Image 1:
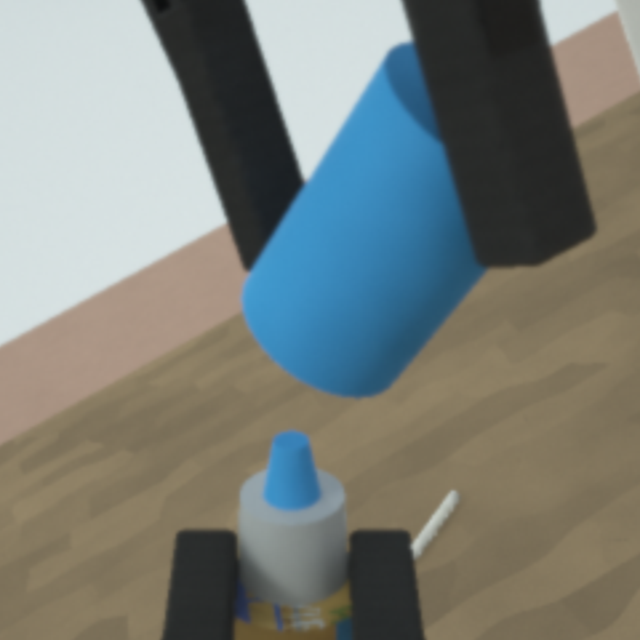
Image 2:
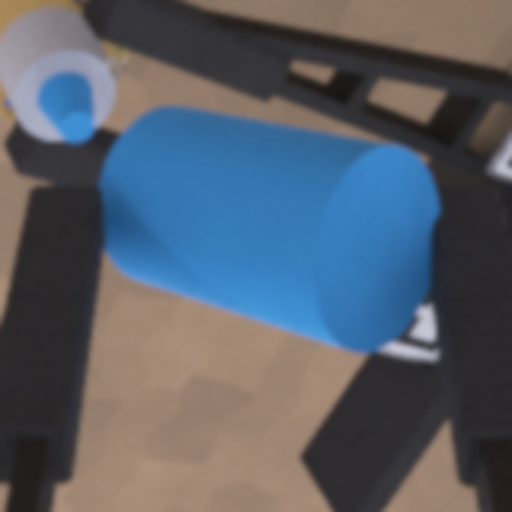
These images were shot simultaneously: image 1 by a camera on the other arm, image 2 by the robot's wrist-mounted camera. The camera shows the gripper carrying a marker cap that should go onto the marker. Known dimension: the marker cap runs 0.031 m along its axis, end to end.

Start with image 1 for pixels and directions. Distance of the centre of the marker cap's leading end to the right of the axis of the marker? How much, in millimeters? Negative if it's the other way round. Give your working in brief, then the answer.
Leading end at (322, 328), marker at (291, 440)
Gap along the axis ≈ 17.6 mm
Pushed straight on, it lands at (322, 462)
Its miss has a component of 31.6 px right
Scale that way ≈ 8.28 px/mm
Offset = 31.6 / 8.28 = 3.8 mm
So: 3.8

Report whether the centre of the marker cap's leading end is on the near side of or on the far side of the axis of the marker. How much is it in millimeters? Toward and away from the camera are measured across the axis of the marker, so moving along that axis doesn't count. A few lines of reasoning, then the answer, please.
Image 1: leading end at (322, 328), marker at (291, 440)
Image 2: leading end at (162, 192), marker at (77, 127)
Let g be the gap along the axis, d the offset away from image 1's camera, and s the offset to the right in image 1
s ≈ 3.8 mm
In image 1 it looks 12.4 mm out along the axis: 0.85 g + 0.52 d - 0.01 s = 12.4
In image 2 it looks 10.5 mm out along the axis: 0.54 g - 0.63 d - 0.56 s = 10.5
Solving: g = 17.6 mm, d = -4.9 mm
So: 4.9 mm to the near side

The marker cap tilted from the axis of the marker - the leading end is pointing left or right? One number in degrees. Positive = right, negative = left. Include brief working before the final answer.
Leading end at (322, 328)
20 mm back along its center line: (416, 197)
If it were straight, that would be at (321, 150)
The difference has a component of 92.5 px right
At about 9.95 px/mm, that's 92.5 / 9.95 = 9.3 mm
Its tail end leans asin(9.3 / 20) = 28° that way, so its leading end points left
So: -28

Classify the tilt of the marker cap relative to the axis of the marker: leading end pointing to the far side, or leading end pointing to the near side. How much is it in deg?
18 degrees to the far side
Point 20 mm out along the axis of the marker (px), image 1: (288, 290)
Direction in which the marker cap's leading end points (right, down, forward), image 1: [-0.45, 0.62, 0.64]
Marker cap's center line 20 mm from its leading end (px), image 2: (296, 226)
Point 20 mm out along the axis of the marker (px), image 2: (113, 218)
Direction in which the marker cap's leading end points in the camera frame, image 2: [-0.72, -0.05, 0.70]
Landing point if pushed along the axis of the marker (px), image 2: (126, 116)

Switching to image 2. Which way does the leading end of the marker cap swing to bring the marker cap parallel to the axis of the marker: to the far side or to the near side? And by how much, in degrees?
5 degrees to the near side

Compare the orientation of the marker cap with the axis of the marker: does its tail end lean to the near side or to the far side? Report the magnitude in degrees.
5 degrees to the near side

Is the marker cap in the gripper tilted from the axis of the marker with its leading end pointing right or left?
Left
